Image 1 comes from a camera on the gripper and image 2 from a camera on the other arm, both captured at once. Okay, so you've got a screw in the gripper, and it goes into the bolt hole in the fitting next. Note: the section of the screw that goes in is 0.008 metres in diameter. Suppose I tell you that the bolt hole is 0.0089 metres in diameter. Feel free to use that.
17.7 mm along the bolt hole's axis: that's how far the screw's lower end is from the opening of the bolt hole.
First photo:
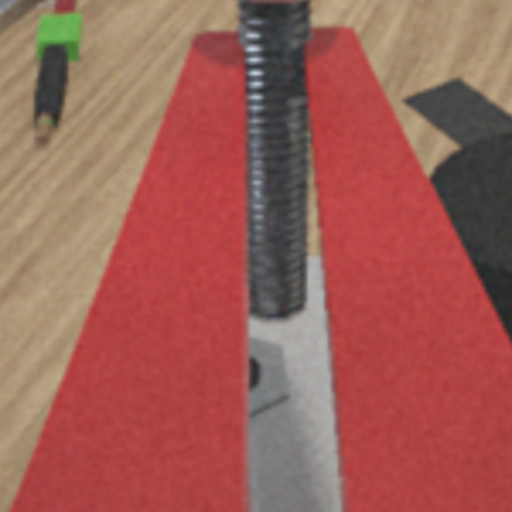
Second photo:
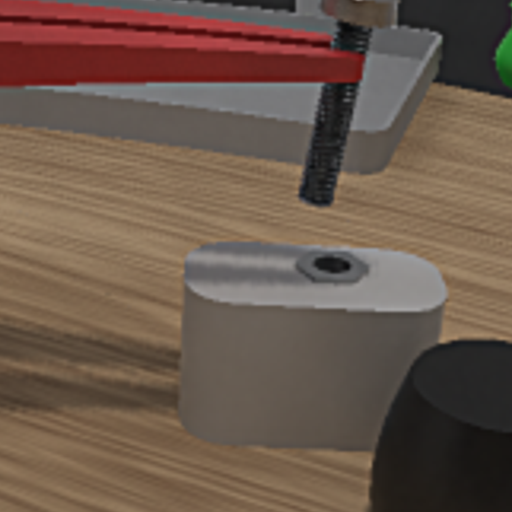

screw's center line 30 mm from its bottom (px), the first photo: (274, 79)
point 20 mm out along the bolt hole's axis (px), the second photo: (339, 181)
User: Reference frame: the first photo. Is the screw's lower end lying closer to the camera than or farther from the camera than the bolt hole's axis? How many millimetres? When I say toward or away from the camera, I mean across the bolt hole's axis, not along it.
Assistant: closer, 6 mm
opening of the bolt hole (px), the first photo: (227, 373)
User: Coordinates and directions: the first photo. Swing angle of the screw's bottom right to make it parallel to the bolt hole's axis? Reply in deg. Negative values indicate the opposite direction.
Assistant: 3
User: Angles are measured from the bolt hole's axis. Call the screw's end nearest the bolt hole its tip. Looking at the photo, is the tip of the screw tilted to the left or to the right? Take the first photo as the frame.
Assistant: To the left.
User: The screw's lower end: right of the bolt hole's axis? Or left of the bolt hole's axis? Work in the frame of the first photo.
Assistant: right
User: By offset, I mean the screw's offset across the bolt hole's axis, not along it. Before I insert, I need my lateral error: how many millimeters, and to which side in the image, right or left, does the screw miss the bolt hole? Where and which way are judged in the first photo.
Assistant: 6 mm, right
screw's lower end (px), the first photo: (273, 305)
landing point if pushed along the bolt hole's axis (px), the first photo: (277, 401)
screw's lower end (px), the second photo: (314, 200)
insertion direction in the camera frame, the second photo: [-0.02, 0.86, 0.52]
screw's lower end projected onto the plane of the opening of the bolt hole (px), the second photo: (308, 274)
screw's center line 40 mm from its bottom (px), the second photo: (354, 23)
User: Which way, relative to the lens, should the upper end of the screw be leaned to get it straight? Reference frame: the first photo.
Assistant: Toward the lens
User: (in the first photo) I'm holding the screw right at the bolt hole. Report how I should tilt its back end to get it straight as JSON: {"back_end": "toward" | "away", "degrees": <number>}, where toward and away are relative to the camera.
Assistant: {"back_end": "toward", "degrees": 7}
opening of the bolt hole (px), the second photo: (332, 264)
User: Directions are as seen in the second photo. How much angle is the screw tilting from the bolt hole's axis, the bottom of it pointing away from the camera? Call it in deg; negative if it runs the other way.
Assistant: 2
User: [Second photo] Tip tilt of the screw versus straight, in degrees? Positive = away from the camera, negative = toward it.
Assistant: +2°
